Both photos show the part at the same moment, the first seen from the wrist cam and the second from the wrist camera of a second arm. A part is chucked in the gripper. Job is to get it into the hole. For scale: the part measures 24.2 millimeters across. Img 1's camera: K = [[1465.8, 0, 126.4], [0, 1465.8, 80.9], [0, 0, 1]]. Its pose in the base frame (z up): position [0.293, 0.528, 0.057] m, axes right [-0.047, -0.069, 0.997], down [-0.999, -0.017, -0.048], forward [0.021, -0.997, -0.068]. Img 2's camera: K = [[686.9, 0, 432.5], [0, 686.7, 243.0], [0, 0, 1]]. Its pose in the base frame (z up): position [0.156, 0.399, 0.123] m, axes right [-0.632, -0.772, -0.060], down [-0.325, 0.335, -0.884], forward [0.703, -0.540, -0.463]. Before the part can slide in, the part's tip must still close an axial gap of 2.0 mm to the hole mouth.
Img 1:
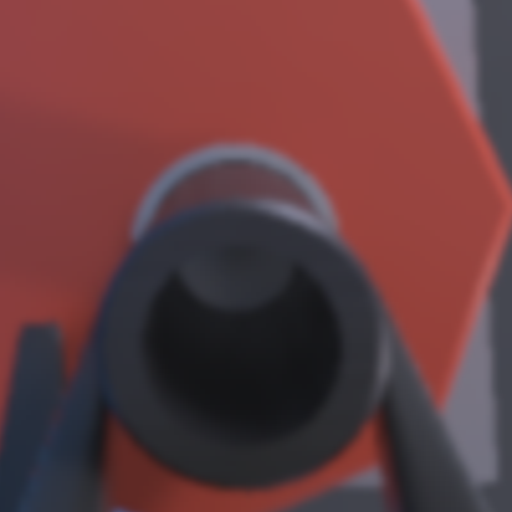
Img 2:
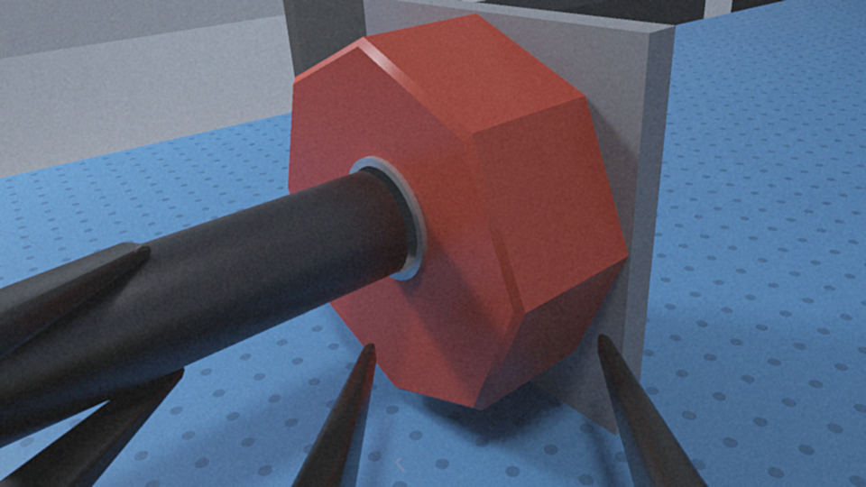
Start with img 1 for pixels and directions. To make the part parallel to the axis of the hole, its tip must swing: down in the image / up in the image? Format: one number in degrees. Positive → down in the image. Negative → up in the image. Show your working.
Tip at (235, 250)
50 mm back along its center line: (238, 296)
If it were straight, that would be at (238, 297)
The difference has a component of 1.1 px up in the image
At about 9.67 px/mm, that's 1.1 / 9.67 = 0.1 mm
Its rear end leans asin(0.1 / 50) = 0° that way
So: 0
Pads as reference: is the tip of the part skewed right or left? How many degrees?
0°
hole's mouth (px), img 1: (235, 249)
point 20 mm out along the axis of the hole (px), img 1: (236, 264)
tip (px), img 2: (375, 223)
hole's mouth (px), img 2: (382, 220)
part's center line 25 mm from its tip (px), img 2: (274, 262)
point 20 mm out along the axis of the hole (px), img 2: (304, 250)
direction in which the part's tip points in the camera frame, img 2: [0.77, -0.33, 0.54]
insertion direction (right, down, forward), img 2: [0.77, -0.34, 0.54]
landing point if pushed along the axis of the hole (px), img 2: (382, 220)
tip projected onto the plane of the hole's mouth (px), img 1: (235, 249)
